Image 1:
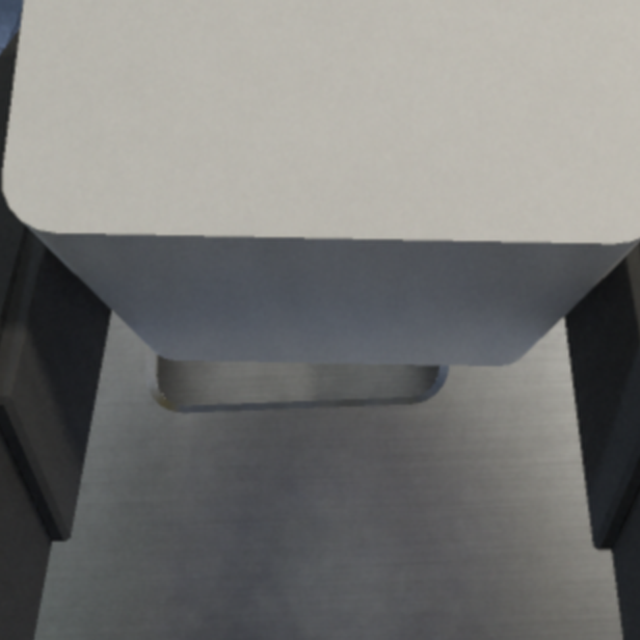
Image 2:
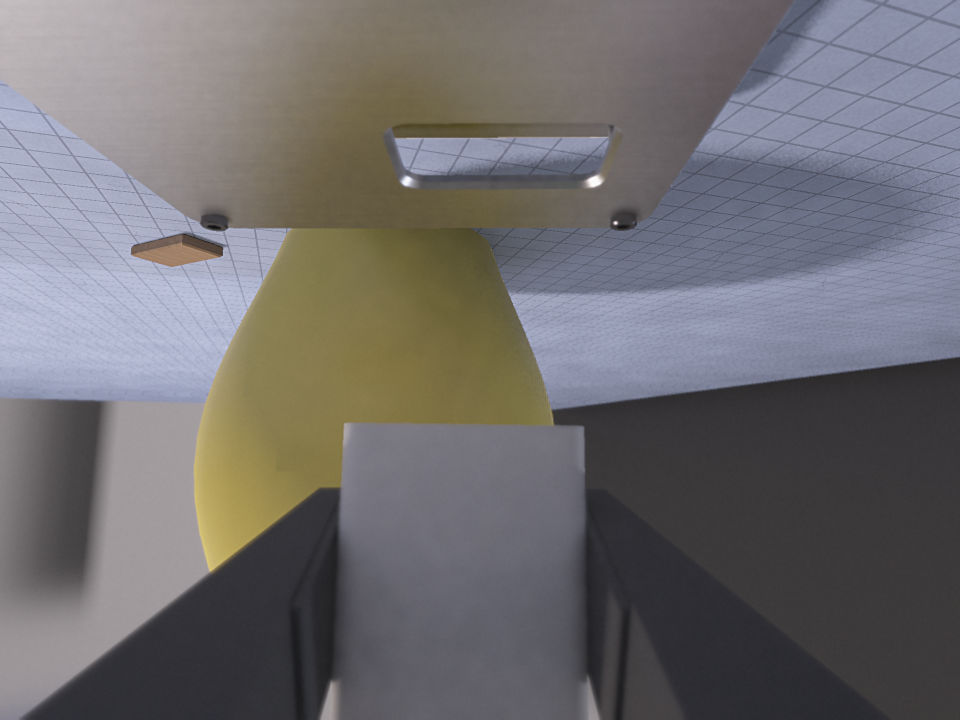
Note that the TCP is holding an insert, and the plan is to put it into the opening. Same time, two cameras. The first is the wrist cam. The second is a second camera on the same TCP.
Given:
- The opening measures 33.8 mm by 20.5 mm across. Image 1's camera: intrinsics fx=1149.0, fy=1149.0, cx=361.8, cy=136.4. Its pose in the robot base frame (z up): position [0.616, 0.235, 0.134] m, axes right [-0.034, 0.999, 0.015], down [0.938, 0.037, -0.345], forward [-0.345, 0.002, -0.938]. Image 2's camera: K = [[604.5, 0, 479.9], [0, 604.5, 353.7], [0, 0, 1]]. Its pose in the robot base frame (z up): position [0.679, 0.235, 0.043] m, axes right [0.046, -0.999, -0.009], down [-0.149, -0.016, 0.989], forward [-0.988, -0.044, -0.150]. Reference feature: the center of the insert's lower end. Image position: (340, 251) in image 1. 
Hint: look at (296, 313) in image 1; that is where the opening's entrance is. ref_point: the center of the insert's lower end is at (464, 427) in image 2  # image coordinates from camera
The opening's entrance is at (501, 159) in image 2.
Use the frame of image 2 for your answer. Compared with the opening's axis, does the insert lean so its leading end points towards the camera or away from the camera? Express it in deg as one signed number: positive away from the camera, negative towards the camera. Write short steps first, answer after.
If it were straight, the insert would be seen about 88° from end-on
It's seen about 87° from end-on
Its rear end leans 88 - 87 = 1° towards the camera, so its leading end points away from the camera
So: 1
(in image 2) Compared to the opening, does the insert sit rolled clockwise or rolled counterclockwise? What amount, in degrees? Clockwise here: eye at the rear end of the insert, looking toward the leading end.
3 degrees clockwise
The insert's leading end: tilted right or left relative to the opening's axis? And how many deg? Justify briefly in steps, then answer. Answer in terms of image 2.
Leading end at (464, 427)
30 mm back along its center line: (460, 649)
If it were straight, that would be at (461, 648)
The difference has a component of 0.6 px left
At about 7.33 px/mm, that's 0.6 / 7.33 = 0.1 mm
Its rear end leans asin(0.1 / 30) = 0° that way
So: 0 degrees
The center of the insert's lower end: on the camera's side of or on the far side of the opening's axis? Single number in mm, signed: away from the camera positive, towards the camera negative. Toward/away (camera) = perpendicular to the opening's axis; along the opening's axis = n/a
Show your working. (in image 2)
Leading end at (464, 427), opening at (501, 159)
Gap along the axis ≈ 42.9 mm
Pushed straight in, it lands at (468, 148)
Its miss has a component of 10.8 px towards the camera
Scale that way ≈ 3.02 px/mm
Offset = 10.8 / 3.02 = 3.6 mm
So: -3.6
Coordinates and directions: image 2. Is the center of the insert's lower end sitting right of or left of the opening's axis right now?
left
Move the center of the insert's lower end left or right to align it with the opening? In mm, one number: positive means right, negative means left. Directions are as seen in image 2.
5.3
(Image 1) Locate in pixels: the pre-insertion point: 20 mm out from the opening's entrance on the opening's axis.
(289, 274)
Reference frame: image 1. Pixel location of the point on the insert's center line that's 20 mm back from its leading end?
(340, 181)
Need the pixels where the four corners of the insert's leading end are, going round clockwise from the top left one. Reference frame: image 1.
(157, 142), (526, 150), (534, 366), (140, 359)
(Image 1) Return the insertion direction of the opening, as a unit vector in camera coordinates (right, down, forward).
[-0.01, 0.35, 0.94]
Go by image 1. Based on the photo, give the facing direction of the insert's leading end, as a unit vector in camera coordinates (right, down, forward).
[-0.02, 0.33, 0.94]
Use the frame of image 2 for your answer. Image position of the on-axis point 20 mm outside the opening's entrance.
(501, 280)
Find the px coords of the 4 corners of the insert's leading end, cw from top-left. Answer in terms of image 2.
(340, 422), (587, 426), (564, 431), (363, 429)
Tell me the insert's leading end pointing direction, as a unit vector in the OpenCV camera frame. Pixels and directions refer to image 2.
[0.01, -0.99, 0.17]
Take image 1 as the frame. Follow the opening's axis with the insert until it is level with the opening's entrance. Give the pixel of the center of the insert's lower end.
(341, 342)
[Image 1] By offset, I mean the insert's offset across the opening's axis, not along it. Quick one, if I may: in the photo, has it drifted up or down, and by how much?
Down, 3.5 mm
